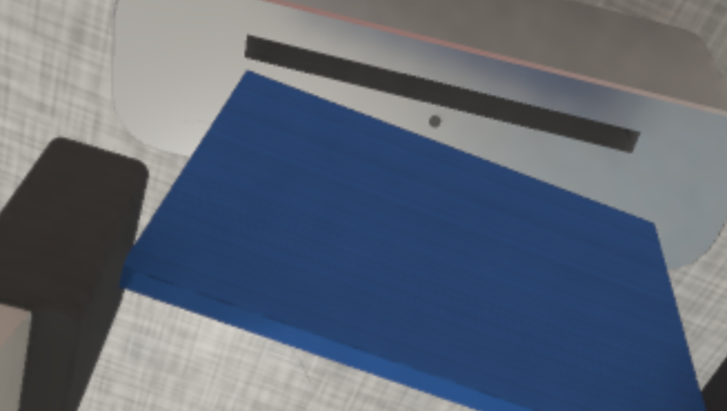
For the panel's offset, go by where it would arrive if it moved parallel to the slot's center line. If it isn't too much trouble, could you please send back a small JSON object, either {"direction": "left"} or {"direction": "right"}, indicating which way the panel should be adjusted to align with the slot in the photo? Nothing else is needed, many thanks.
{"direction": "left"}
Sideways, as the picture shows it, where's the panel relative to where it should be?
Too far right
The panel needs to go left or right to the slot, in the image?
Left
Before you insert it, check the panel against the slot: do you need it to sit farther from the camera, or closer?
Closer
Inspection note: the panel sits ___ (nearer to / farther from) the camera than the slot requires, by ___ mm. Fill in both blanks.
Farther from, 2 mm
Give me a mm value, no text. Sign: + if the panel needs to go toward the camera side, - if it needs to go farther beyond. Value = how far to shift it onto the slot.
2
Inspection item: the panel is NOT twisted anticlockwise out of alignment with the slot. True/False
True
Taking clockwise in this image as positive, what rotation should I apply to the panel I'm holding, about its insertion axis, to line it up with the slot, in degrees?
-7°
